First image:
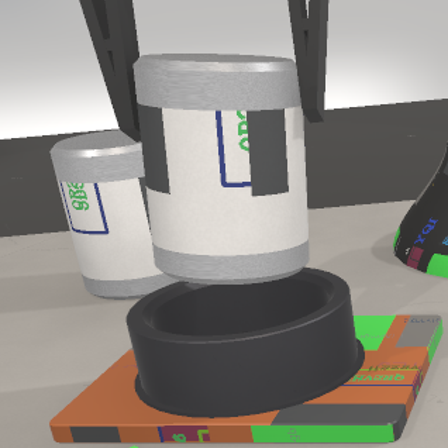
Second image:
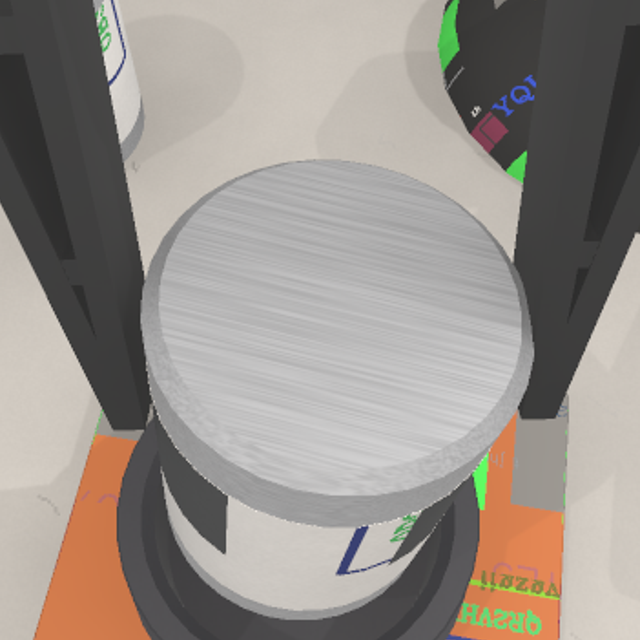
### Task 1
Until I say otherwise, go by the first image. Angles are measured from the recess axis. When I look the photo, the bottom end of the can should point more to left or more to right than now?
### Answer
right

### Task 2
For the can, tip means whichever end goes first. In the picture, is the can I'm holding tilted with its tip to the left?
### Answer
Yes

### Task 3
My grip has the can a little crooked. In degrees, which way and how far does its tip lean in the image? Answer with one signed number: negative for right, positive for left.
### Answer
6°

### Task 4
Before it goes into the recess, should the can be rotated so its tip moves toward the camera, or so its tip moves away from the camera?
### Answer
It should be rotated so its tip moves away from the camera.
